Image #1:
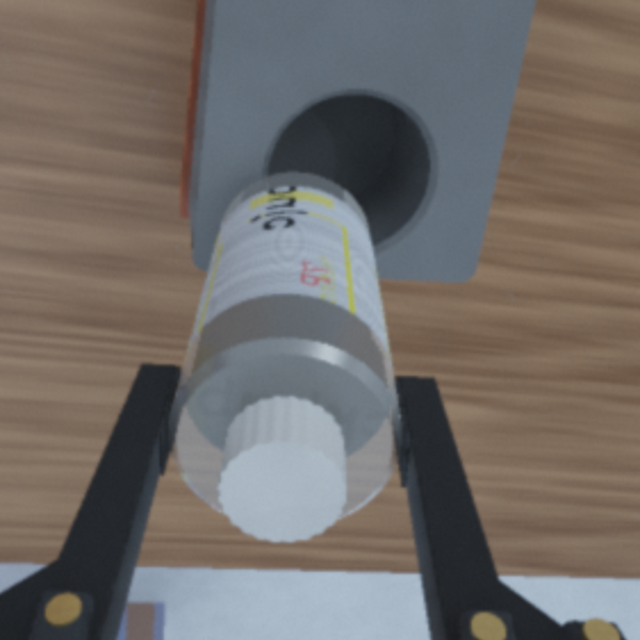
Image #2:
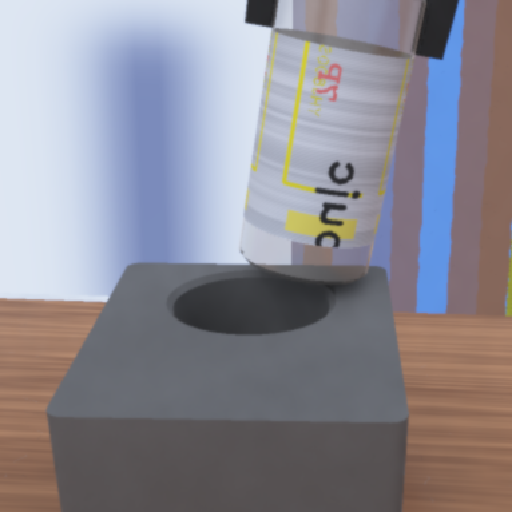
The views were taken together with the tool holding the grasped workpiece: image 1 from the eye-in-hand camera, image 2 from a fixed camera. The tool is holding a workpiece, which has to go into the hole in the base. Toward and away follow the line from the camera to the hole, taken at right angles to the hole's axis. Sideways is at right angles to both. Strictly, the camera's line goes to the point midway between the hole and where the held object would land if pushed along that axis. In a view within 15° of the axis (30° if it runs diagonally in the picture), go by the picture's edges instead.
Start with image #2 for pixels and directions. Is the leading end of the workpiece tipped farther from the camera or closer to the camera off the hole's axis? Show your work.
If it were straight, the workpiece would be seen about 70° from end-on
It's seen about 73° from end-on
Its rear end leans 73 - 70 = 3° farther from the camera, so its leading end points closer to the camera
=> closer

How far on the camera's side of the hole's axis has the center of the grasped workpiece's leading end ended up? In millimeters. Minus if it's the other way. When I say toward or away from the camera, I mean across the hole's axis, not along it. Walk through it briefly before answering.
Image #2: leading end at (302, 263), hole at (251, 299)
Image #1: leading end at (294, 239), hole at (351, 177)
Let g be the gap along the axis, d the offset away from image #2's camera, and s the offset to the right in image #2
s ≈ 17.2 mm
In image #2 it looks 12.2 mm out along the axis: 0.93 g + 0.38 d - 0.01 s = 12.2
In image #1 it looks -24.5 mm across the axis (right is positive): -0.61 d - 0.79 s = -24.5
Solving: g = 6.0 mm, d = 17.9 mm
=> -17.9
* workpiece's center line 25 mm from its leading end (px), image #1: (292, 280)
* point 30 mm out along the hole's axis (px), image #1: (376, 215)
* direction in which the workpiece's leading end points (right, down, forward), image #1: [0.01, -0.35, 0.94]
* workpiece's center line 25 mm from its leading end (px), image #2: (315, 191)
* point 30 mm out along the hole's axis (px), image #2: (249, 210)
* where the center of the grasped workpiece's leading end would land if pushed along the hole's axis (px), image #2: (302, 279)
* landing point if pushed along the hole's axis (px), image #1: (291, 231)
